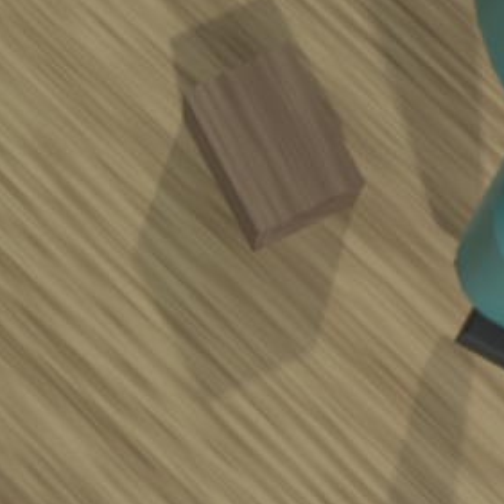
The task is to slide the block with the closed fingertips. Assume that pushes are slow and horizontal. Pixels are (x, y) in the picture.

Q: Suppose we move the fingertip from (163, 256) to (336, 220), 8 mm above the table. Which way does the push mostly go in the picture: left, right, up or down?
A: right

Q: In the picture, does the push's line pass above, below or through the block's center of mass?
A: Below it

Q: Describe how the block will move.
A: It slides, and turns counterclockwise by about 50° (seen from above).
